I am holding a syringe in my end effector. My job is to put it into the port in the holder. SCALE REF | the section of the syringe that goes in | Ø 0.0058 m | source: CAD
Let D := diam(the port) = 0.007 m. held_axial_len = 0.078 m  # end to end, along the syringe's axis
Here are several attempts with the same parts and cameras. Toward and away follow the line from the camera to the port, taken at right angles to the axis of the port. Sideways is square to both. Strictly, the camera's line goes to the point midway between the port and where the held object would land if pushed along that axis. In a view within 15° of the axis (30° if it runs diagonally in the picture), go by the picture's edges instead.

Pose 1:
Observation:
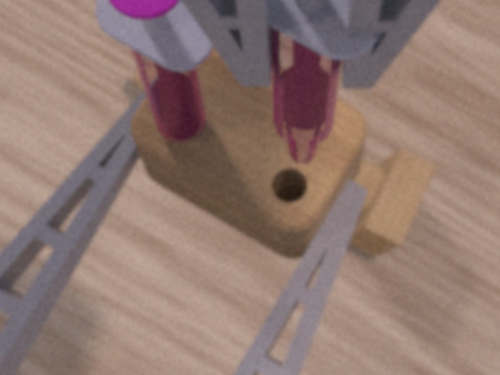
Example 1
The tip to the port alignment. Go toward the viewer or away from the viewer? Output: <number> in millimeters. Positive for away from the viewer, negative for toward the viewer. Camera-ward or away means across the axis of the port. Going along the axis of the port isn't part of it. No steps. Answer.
0.2

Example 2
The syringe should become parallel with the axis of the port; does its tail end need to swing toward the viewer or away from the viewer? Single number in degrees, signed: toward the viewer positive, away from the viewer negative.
0

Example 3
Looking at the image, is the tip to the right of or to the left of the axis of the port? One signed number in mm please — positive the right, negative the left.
2.2
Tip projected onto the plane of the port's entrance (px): [301, 186]

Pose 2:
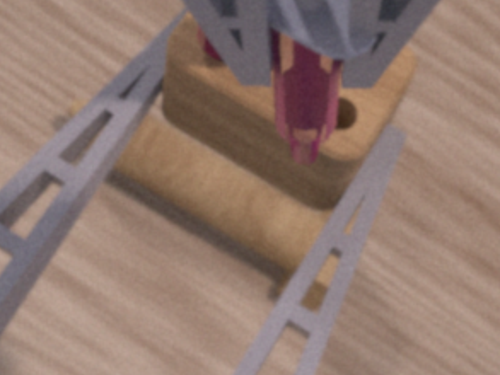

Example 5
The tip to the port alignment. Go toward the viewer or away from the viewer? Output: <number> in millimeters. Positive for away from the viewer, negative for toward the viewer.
10.4

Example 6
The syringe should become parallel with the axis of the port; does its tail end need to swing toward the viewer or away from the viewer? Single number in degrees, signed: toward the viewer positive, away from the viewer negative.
-10

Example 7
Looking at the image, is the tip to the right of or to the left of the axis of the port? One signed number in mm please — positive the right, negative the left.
-3.3
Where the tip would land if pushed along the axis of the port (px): [303, 155]

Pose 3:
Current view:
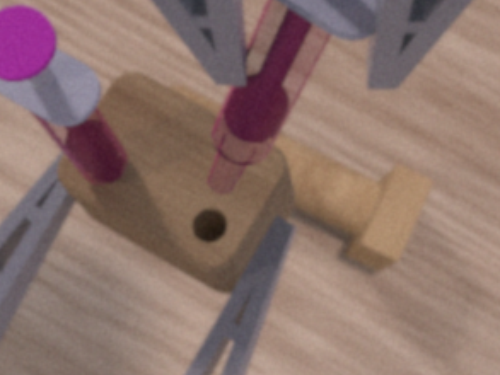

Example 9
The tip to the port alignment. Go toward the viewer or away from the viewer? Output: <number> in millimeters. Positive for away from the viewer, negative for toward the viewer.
2.6

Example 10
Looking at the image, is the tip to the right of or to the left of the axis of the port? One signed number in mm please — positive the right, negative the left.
5.3
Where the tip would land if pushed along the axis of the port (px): [239, 225]

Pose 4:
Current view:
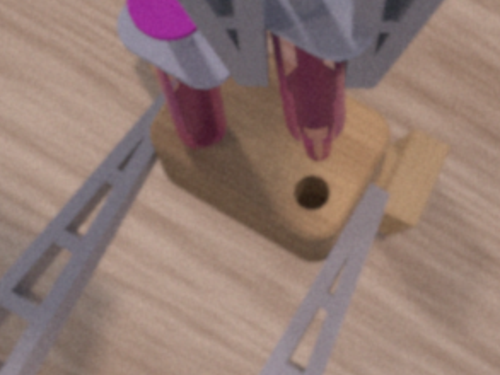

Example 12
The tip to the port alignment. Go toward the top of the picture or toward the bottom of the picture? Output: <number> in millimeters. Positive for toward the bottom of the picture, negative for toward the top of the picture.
3.2

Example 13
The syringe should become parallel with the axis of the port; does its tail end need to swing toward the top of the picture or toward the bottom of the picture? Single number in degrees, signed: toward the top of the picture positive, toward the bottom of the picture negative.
-1

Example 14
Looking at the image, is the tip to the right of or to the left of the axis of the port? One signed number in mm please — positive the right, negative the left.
0.9
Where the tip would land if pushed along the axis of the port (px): [316, 176]

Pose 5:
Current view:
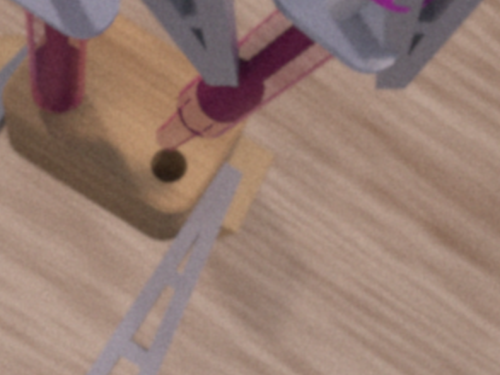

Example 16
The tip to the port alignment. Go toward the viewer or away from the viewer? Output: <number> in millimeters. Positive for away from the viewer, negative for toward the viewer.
0.9

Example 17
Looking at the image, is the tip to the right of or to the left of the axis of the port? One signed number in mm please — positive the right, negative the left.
-1.4
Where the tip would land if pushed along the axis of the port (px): [160, 167]

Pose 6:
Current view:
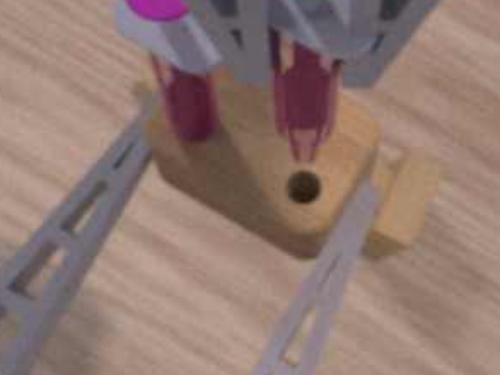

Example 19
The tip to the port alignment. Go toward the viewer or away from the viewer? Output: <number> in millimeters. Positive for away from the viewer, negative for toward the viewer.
0.0

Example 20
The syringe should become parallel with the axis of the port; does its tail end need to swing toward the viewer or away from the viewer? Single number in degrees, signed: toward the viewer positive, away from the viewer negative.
0

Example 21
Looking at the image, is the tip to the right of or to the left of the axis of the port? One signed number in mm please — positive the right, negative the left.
0.0
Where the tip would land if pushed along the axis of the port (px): [303, 187]
